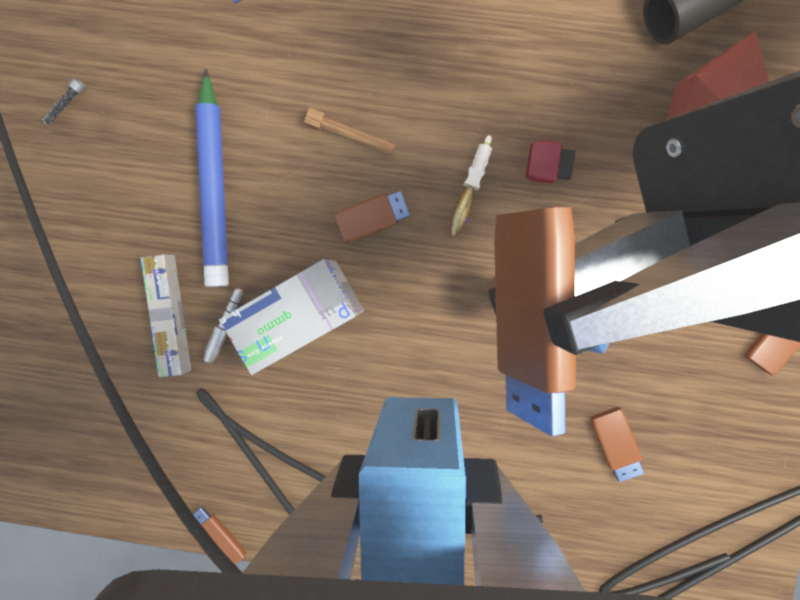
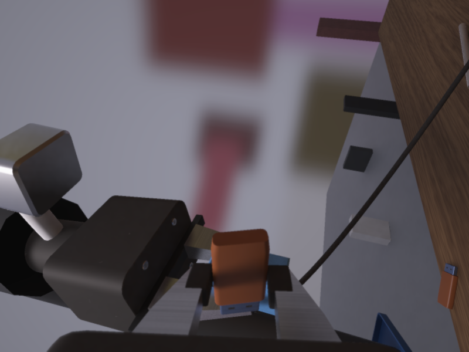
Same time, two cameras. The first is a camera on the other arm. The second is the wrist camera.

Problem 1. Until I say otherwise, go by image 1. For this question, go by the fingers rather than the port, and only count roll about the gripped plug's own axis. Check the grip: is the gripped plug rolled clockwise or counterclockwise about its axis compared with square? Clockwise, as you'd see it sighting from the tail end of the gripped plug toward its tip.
Counterclockwise
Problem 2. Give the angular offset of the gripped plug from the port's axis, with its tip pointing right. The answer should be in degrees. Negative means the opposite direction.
2
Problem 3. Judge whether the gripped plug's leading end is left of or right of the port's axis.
Right
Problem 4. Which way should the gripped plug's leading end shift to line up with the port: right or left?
Left
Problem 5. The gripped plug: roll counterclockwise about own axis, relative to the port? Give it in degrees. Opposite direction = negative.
24
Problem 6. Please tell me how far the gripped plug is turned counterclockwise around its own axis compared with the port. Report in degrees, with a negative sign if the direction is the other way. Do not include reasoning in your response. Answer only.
24
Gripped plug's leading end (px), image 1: (534, 421)
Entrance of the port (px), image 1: (427, 423)
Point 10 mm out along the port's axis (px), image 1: (427, 381)
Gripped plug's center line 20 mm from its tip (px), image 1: (532, 334)
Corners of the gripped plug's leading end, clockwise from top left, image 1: (504, 410), (519, 407), (567, 433), (550, 437)
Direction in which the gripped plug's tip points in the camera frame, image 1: [0.05, 0.99, 0.12]
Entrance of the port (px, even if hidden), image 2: (251, 266)
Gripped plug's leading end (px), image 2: (239, 308)
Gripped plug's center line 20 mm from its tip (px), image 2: (239, 282)
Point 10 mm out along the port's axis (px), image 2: (251, 254)
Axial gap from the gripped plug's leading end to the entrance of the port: 0.9 mm
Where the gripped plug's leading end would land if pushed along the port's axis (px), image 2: (239, 309)
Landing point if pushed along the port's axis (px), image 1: (533, 424)
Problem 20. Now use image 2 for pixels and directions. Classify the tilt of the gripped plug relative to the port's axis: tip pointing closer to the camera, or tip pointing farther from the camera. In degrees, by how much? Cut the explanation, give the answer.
2° closer
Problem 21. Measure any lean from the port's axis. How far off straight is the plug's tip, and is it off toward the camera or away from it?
2°, toward the camera
